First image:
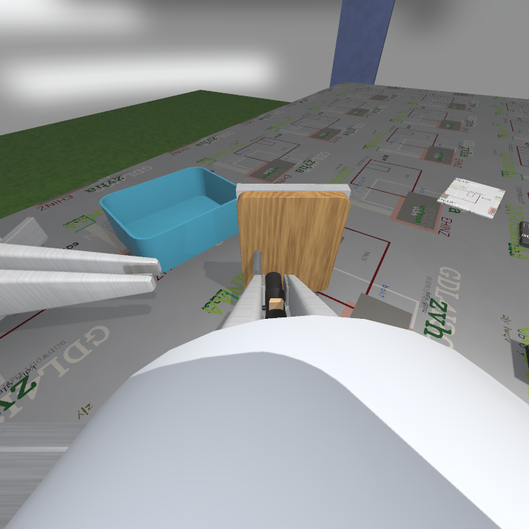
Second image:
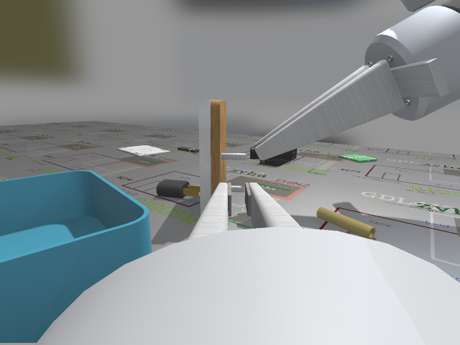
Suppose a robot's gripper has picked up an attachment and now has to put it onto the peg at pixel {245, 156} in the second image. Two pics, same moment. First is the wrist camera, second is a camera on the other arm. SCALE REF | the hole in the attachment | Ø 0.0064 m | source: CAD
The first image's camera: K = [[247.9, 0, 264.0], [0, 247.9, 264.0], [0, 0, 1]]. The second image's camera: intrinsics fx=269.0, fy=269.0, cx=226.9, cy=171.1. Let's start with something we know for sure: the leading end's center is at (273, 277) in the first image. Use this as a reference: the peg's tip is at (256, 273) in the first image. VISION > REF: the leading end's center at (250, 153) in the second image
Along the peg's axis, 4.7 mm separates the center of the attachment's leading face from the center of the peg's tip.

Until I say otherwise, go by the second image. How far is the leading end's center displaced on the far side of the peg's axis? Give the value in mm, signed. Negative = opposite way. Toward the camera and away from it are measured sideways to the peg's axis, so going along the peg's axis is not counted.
11.3
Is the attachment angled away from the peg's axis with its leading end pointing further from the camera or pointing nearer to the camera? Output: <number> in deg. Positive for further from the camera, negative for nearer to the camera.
-2
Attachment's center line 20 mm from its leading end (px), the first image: (274, 300)
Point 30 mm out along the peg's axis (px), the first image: (255, 307)
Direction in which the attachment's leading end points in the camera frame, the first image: [-0.03, -0.70, 0.72]
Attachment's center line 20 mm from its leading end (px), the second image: (272, 153)
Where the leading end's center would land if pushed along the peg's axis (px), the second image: (245, 153)
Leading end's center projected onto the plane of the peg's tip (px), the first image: (273, 272)
